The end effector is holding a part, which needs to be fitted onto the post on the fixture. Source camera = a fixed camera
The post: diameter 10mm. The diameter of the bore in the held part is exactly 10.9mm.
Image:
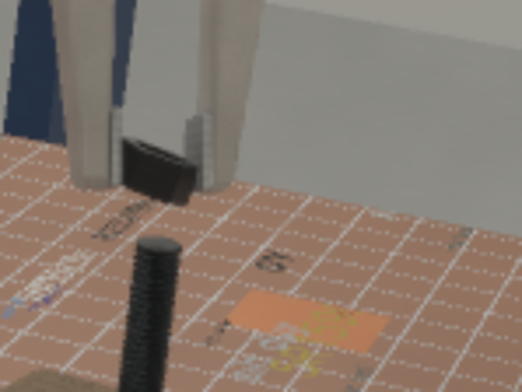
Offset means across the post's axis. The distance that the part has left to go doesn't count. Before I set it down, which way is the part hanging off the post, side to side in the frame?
Left

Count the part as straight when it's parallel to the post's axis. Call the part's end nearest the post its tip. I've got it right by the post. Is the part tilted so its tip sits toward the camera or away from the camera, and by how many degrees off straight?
Tip toward the camera, 10°

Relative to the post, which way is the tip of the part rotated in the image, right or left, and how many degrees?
Left, 15 degrees

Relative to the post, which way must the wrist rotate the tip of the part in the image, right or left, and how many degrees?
Right, 15 degrees

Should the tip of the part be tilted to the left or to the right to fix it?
The tip should be tilted to the right.
